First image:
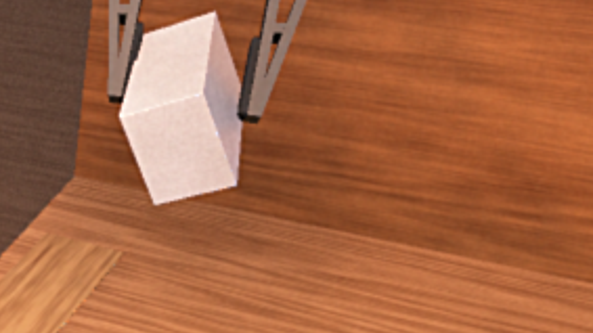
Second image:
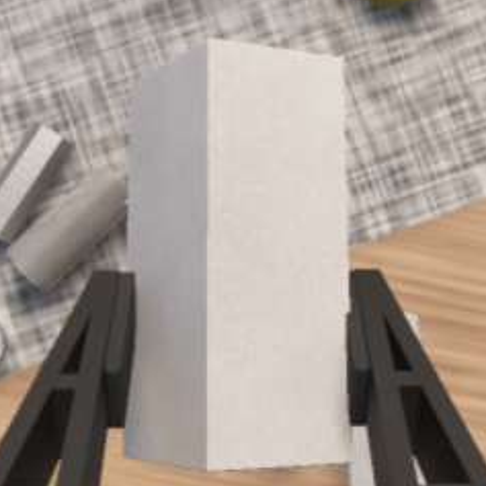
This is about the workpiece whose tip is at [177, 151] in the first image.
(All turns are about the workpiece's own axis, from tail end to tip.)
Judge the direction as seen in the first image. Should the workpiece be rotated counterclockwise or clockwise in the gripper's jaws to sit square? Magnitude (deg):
Clockwise, 28°
